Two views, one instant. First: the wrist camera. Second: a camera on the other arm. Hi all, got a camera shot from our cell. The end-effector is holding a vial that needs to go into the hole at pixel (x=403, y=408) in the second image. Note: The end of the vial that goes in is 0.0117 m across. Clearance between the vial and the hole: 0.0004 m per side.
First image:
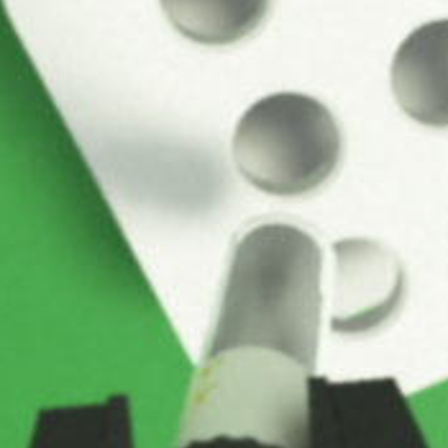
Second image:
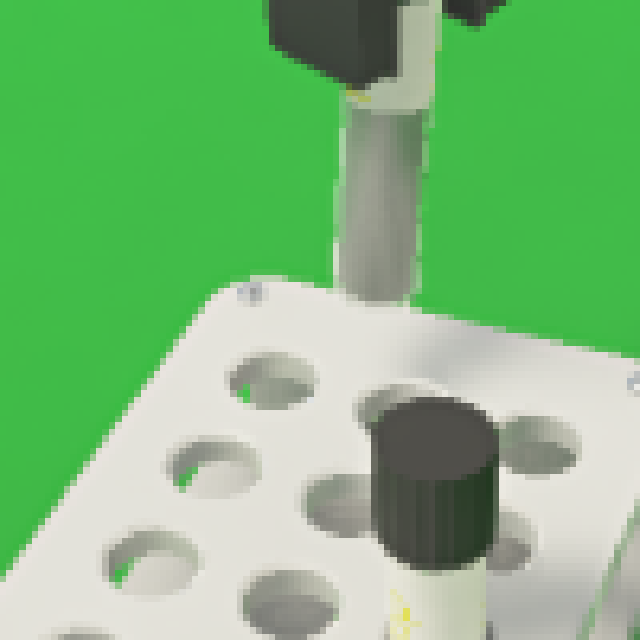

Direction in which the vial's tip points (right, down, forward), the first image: [0.07, -0.49, 0.87]
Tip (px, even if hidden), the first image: (280, 259)
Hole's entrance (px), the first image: (286, 147)
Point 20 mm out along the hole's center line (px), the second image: (400, 296)

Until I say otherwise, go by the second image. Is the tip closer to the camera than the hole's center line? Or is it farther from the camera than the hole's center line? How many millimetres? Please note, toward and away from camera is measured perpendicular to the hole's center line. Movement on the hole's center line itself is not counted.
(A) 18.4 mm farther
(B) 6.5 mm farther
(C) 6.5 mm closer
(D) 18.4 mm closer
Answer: B

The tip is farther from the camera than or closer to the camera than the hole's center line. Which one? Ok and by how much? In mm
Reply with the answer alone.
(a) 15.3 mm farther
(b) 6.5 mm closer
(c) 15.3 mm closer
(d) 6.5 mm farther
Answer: d

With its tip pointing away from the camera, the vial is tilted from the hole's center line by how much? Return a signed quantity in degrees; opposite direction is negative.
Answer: -8

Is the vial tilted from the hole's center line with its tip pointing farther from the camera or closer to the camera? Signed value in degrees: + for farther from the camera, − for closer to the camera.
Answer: -8
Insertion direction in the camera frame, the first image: [-0.09, -0.44, 0.89]
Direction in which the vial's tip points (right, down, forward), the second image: [-0.10, 0.94, 0.34]
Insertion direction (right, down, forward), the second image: [-0.03, 0.88, 0.48]
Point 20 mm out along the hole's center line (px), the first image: (303, 210)
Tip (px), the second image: (374, 292)
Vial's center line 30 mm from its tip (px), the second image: (387, 92)
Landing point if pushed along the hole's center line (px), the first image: (269, 206)
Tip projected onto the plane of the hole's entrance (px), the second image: (377, 378)
